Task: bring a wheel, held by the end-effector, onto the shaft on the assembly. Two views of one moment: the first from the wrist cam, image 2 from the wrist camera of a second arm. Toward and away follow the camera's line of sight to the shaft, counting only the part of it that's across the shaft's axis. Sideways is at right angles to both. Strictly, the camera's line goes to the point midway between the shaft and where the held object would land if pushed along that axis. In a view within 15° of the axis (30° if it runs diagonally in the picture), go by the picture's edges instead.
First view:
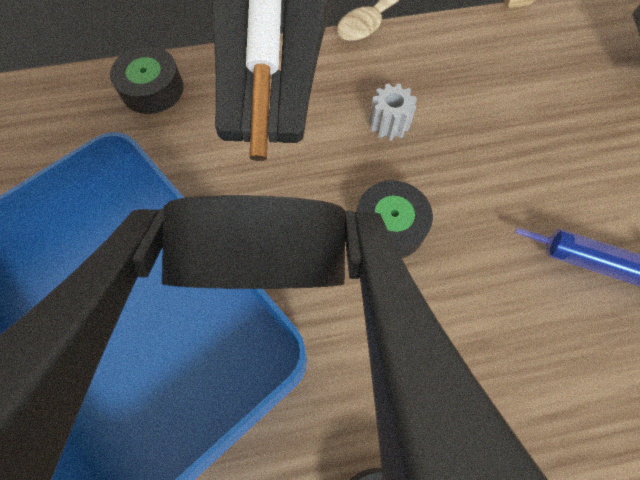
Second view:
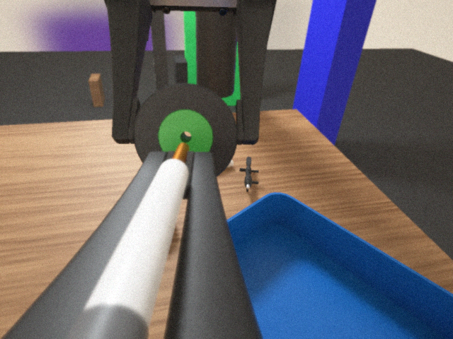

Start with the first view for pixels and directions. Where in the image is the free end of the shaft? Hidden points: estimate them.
(258, 158)
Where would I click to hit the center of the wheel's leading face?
(257, 207)
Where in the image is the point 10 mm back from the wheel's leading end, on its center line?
(256, 247)
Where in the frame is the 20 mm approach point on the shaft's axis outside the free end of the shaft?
(254, 234)
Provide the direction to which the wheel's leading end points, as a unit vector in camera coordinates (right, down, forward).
[0.01, -1.00, 0.05]
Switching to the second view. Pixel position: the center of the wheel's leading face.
(185, 137)
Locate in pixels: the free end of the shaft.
(183, 148)
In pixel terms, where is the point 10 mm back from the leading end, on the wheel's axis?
(187, 133)
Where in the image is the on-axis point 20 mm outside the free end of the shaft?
(188, 135)
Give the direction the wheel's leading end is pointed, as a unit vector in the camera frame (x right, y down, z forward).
[0.04, 0.25, -0.97]
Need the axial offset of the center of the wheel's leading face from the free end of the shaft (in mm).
13.4 mm
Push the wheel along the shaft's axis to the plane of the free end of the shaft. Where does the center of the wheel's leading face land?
(182, 146)
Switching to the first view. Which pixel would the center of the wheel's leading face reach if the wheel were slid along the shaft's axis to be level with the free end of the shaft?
(259, 157)
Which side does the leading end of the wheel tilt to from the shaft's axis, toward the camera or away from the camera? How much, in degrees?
Toward, 6°
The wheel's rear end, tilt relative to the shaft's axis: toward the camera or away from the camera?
Away
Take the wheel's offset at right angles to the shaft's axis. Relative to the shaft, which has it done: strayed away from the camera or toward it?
toward
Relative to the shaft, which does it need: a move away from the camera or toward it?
away
